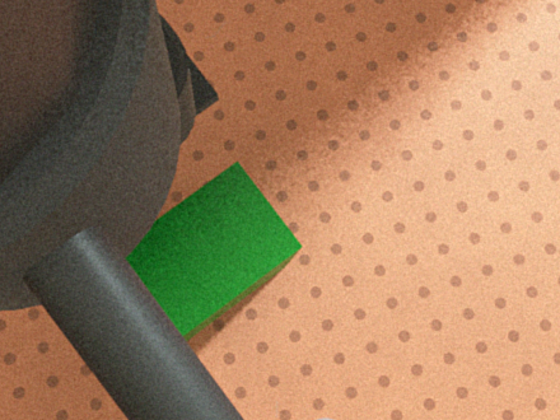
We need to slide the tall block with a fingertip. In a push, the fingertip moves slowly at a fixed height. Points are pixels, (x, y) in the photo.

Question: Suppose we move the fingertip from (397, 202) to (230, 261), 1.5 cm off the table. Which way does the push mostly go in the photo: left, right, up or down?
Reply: left

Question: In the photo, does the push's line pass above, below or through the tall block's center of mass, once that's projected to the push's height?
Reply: Through it

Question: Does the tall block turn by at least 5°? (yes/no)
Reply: no
